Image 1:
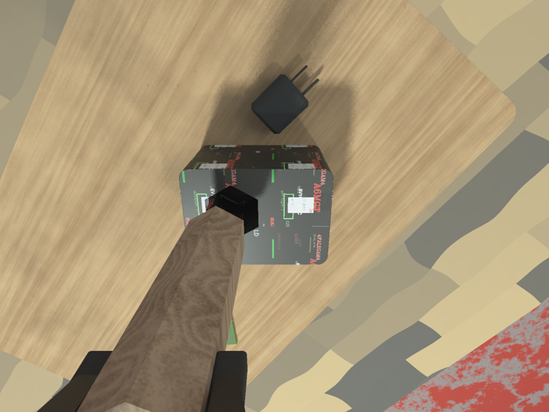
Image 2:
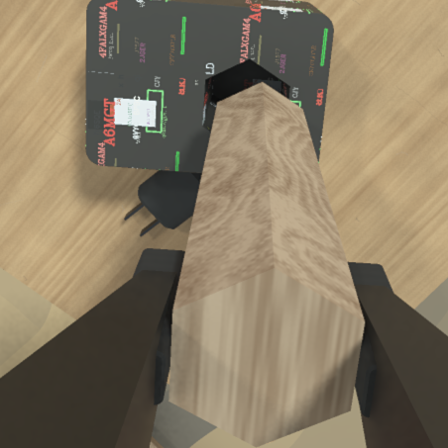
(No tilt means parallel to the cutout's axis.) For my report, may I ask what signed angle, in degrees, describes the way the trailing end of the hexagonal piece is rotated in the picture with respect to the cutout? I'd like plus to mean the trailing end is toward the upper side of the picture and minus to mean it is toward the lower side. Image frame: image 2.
-2°

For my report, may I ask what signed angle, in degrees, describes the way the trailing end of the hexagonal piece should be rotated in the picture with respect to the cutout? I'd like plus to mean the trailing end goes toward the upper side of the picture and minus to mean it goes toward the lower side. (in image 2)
+2°

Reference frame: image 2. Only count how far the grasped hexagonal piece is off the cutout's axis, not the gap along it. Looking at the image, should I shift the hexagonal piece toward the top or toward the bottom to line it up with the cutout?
Shift it toward the top of the image.

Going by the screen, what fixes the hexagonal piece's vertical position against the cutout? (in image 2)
Bring it higher

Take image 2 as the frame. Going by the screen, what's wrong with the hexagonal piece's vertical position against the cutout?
It's low

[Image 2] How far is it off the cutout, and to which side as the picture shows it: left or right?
5.0 mm to the right
